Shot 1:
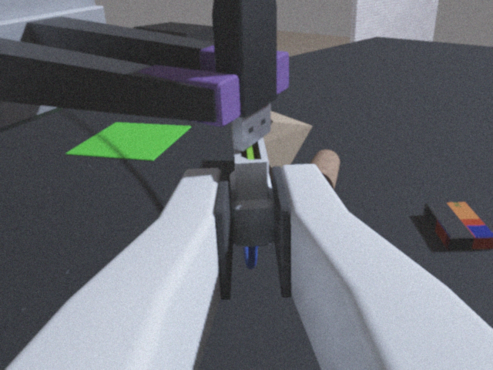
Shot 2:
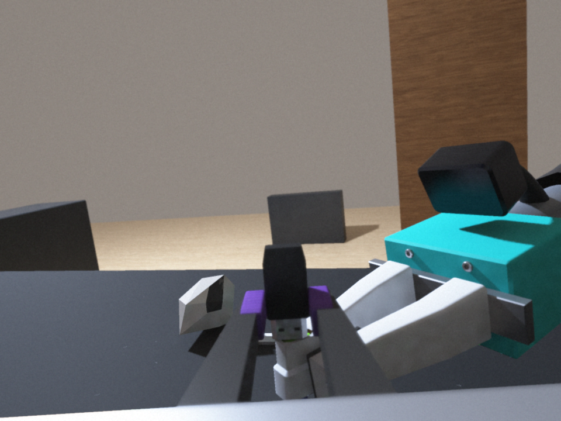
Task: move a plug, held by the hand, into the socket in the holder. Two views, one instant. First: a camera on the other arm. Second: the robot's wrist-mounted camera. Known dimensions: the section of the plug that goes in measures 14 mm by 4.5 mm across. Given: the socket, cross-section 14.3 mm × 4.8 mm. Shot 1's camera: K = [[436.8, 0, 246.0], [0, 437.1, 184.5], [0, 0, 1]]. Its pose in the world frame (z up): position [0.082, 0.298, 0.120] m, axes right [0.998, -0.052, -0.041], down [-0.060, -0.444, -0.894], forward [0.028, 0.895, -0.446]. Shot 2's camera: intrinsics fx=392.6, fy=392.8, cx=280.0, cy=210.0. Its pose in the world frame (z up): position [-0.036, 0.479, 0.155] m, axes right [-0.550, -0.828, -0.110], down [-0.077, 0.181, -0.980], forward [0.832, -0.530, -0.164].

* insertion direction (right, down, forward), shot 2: [0.08, 0.99, 0.14]
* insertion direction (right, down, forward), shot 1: [0.04, 0.88, 0.48]
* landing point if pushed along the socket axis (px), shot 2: x=290, y=338

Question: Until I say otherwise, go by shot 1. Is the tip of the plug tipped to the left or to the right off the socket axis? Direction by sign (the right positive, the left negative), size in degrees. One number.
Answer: 0.0
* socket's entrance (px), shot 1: x=249, y=147
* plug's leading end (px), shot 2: x=290, y=337
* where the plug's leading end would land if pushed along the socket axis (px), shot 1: x=250, y=141

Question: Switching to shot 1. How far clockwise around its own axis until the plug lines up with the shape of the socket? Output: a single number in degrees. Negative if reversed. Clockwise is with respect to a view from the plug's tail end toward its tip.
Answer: -34.2

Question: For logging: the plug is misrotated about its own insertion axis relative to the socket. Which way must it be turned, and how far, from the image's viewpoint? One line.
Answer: counterclockwise 34.2 degrees
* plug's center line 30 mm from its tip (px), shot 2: x=284, y=263
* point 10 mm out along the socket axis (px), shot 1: x=248, y=108
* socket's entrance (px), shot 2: x=297, y=335
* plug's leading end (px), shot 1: x=250, y=140
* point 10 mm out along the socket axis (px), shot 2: x=295, y=312
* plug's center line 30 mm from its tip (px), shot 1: x=245, y=15

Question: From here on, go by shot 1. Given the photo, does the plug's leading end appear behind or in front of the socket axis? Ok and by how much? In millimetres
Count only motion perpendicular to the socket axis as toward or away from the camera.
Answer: behind, 3.5 mm
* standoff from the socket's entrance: 0.5 mm
